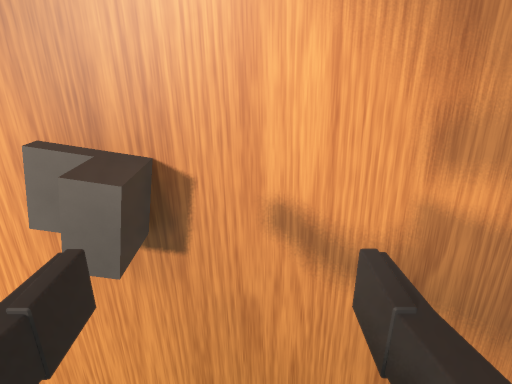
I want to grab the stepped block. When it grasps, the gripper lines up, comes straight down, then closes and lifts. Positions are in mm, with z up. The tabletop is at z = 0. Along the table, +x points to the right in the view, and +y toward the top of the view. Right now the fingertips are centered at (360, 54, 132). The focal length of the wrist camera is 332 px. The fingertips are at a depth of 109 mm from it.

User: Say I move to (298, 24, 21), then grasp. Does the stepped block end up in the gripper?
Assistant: Yes
